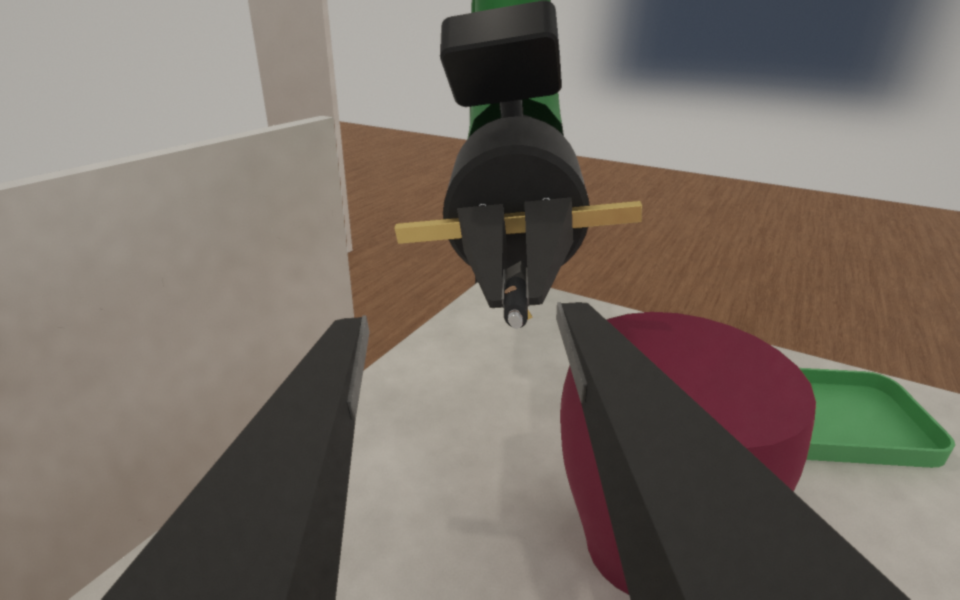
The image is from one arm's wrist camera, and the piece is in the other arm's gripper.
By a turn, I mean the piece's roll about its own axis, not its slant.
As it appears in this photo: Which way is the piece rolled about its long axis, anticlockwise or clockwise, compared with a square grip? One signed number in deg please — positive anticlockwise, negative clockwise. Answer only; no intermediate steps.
+25

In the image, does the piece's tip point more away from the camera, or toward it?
toward

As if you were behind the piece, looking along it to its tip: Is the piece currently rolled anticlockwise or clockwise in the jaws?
clockwise
